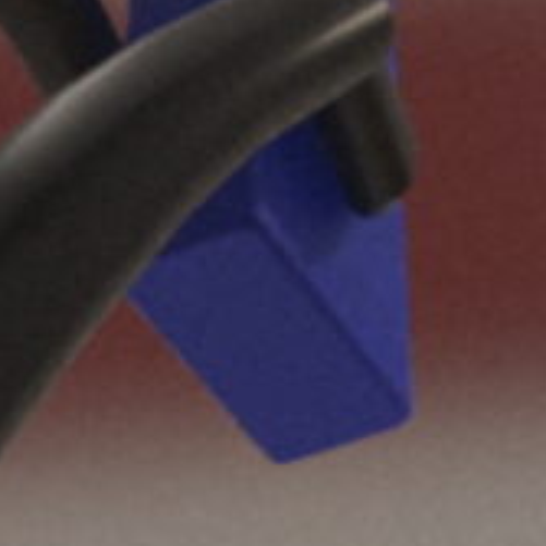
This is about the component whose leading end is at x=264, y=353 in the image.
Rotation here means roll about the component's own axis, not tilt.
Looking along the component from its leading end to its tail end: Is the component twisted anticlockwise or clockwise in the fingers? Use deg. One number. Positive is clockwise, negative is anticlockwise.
-6.0
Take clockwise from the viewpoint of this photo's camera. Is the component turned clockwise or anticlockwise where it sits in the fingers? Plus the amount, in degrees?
anticlockwise, 6.0 degrees
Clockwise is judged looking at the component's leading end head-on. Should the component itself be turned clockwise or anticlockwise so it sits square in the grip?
clockwise
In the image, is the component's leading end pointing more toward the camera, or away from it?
toward
